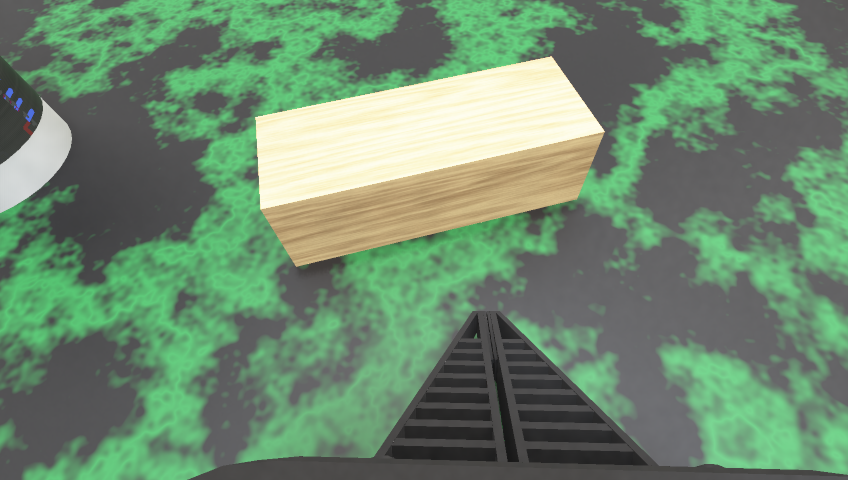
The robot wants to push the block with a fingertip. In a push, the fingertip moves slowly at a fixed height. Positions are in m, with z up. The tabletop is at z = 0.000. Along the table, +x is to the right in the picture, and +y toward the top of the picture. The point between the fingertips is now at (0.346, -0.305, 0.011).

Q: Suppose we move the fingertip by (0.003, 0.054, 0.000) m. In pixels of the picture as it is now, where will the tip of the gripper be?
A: (481, 167)

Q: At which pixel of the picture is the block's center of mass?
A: (425, 160)

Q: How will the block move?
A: It slides, and turns counterclockwise by about 20° (seen from above).

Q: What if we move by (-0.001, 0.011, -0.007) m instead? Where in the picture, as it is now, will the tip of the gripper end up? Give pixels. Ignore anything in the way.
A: (478, 295)
